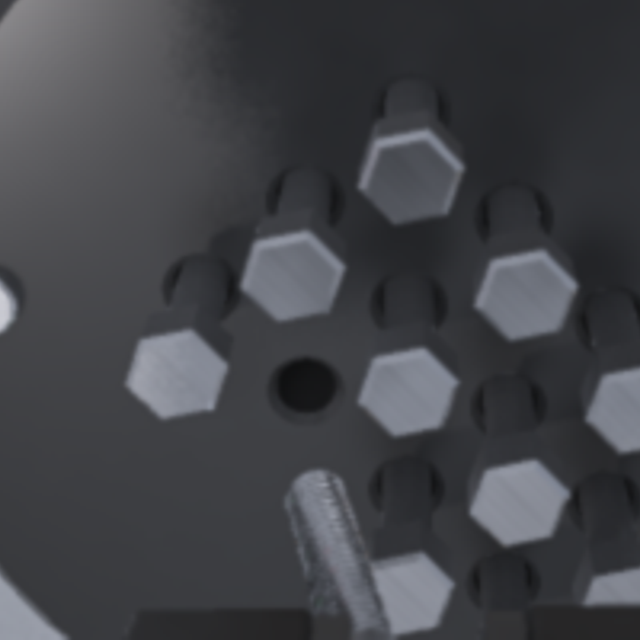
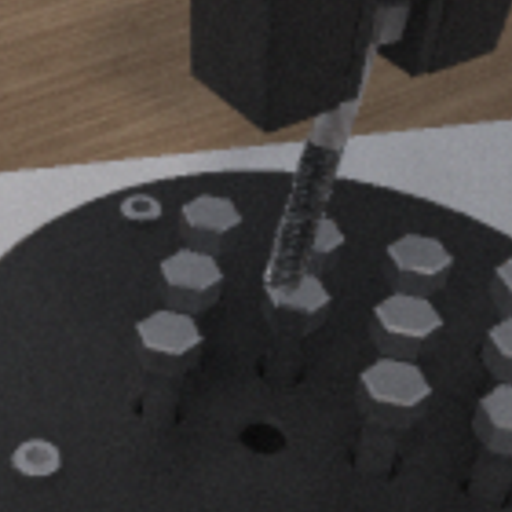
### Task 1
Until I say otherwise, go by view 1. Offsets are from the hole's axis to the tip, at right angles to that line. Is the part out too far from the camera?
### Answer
No
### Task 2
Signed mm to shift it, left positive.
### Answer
1.5 mm
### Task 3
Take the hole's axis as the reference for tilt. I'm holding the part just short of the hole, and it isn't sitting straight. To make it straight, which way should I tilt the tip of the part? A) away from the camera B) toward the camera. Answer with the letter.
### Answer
B
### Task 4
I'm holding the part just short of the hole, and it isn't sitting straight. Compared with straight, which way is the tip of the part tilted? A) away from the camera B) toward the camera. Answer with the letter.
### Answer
A
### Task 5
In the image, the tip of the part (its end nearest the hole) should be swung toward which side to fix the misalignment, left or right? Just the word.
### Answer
right
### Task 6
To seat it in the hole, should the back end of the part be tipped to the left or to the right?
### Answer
left
